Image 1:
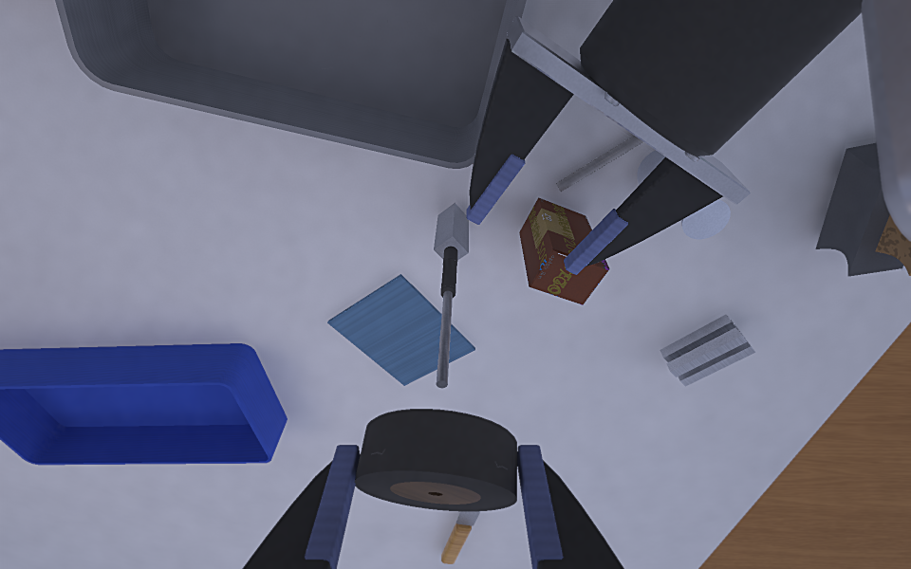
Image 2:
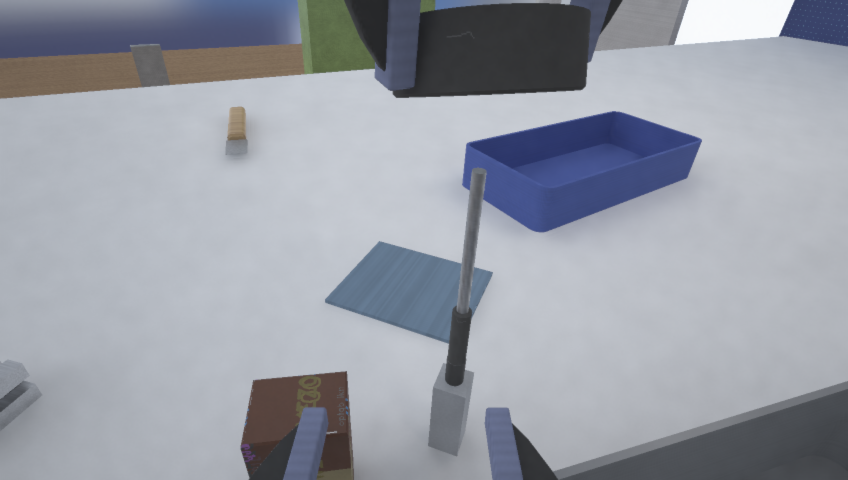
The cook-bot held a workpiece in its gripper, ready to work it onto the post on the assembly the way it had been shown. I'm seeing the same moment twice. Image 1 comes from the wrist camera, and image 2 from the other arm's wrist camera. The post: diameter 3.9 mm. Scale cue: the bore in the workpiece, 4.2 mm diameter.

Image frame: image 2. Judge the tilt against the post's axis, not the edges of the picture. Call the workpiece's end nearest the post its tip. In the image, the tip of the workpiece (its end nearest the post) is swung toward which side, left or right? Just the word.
right
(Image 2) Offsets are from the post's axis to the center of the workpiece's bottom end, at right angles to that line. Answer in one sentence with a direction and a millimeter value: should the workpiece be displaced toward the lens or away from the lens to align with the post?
It should be displaced 0.9 mm away from the lens.
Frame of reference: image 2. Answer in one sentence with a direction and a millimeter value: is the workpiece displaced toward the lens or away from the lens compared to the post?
It is displaced 0.9 mm toward the lens.
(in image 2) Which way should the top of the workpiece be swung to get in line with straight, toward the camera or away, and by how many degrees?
Toward the camera, 14°
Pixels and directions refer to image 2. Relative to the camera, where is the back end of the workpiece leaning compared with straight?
Away from the camera
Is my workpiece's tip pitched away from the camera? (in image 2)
No.
